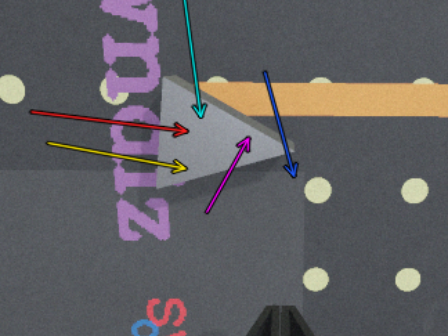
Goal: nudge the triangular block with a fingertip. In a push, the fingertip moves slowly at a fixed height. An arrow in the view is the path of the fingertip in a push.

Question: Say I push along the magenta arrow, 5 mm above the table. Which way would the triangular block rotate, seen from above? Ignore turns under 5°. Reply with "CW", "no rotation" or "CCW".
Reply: CCW
